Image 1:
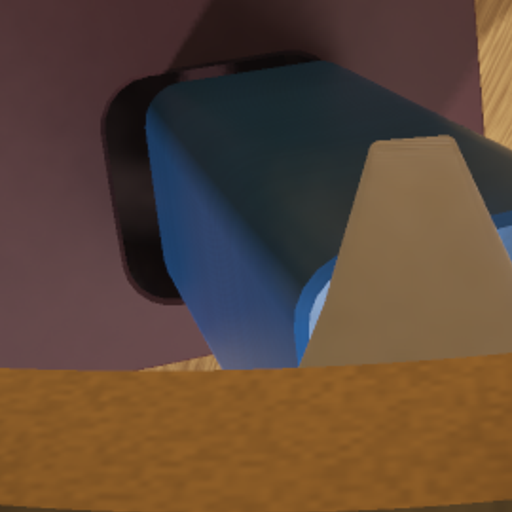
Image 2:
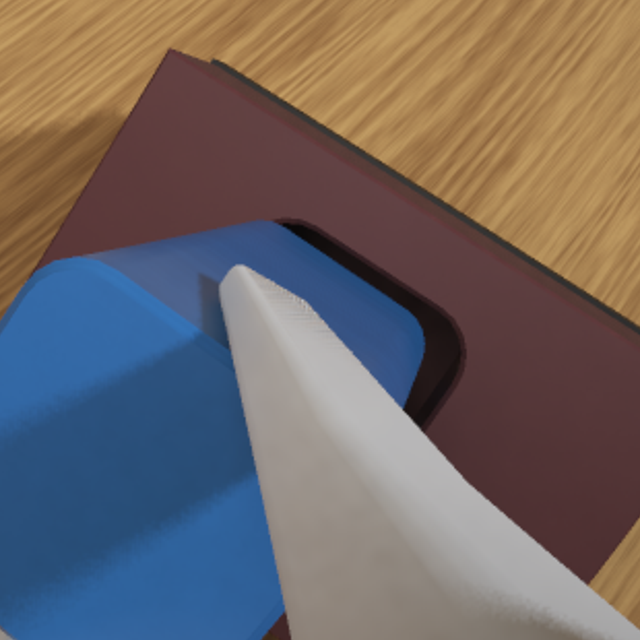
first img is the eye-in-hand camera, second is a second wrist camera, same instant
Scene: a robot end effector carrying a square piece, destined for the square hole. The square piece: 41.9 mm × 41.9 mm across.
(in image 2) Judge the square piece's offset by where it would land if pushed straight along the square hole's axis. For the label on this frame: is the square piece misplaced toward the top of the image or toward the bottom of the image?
Top

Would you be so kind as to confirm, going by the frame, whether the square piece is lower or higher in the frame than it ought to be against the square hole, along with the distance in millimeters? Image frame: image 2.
Higher, 2.5 mm

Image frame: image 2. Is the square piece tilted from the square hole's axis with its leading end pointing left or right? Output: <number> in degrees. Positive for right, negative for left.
0.0

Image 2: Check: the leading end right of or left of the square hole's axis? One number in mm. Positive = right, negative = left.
-4.6

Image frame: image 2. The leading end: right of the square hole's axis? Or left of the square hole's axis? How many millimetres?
4.6 mm left
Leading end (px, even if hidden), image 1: [259, 175]
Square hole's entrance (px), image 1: [232, 180]
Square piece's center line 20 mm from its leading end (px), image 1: [290, 206]
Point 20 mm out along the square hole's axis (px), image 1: [260, 212]
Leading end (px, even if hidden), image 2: [280, 362]
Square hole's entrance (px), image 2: [306, 375]
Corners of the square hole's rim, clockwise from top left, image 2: [271, 203], [481, 340], [337, 540], [140, 402]
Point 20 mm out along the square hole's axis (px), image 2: [286, 397]
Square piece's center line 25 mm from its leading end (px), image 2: [251, 388]
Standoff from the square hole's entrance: 1.1 mm
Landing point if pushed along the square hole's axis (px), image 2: [282, 361]
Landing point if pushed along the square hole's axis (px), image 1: [258, 173]

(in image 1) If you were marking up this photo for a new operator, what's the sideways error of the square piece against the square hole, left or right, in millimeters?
Right, 5.2 mm

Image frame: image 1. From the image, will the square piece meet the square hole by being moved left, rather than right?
Yes

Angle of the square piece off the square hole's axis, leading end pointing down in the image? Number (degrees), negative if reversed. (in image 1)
0.0
